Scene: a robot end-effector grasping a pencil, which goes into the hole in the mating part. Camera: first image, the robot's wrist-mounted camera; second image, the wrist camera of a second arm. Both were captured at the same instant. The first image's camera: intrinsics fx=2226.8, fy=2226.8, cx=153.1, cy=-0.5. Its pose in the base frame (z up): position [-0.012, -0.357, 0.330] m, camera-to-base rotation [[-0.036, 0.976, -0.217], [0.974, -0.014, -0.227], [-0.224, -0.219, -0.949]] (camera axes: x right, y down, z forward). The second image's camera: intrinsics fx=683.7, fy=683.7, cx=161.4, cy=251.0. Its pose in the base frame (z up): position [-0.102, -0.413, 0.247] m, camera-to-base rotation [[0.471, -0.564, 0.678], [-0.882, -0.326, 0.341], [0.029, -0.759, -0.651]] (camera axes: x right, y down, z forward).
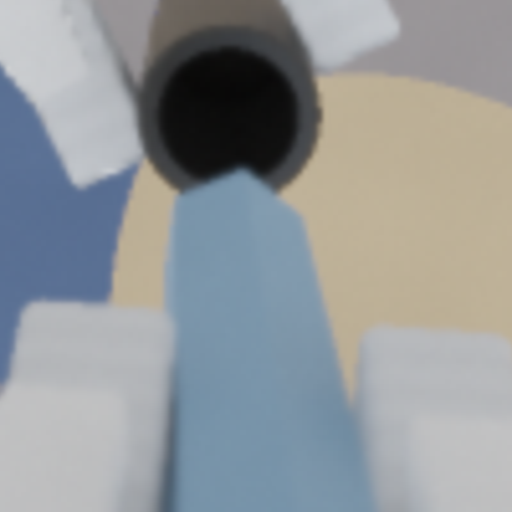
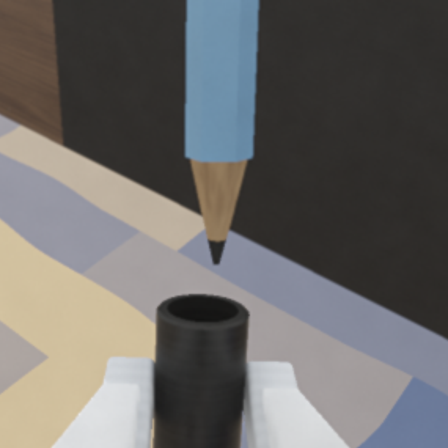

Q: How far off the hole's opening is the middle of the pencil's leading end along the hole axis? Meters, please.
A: 0.0057 m
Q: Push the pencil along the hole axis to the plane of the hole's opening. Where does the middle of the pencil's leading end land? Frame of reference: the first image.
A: [226, 169]
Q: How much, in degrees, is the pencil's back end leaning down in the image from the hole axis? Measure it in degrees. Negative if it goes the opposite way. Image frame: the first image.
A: -1
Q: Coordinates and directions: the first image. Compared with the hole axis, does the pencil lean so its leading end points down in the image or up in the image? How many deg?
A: Down, 1°
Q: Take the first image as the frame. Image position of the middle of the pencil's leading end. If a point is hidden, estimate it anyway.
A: [226, 187]
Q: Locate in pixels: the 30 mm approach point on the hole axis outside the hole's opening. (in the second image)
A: [212, 91]
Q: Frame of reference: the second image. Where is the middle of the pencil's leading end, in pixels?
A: [216, 264]
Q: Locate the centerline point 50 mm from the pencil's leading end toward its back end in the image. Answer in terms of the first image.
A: [253, 423]
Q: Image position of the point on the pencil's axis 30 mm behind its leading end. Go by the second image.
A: [221, 46]
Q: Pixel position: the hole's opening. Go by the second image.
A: [202, 308]
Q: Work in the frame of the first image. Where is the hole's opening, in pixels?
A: [228, 117]
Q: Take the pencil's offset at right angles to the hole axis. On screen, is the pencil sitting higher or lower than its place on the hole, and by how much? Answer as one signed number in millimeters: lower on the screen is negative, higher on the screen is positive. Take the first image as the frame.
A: -3.8 mm
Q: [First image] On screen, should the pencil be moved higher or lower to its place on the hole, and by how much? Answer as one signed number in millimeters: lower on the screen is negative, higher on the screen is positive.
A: +3.8 mm
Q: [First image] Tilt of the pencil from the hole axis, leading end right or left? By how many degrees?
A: Left, 1°
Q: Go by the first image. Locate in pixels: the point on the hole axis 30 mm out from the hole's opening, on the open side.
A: [231, 223]
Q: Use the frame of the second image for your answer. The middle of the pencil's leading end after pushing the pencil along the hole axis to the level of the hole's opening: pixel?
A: [214, 301]
